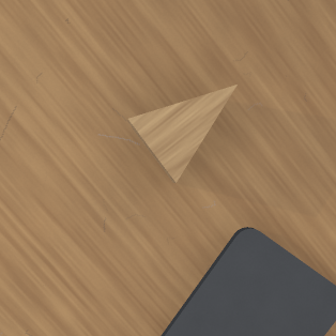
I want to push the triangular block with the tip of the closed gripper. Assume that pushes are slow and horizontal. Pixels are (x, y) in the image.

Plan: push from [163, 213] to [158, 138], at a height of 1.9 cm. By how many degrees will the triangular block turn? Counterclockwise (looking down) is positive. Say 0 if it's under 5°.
-14
